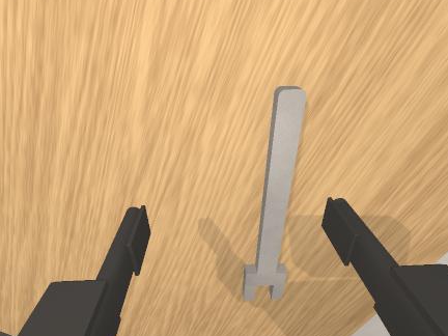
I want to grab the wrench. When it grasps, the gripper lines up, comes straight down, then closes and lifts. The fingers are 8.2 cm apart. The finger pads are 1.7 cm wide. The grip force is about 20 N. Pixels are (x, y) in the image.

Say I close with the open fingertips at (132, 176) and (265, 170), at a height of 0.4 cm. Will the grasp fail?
Yes.
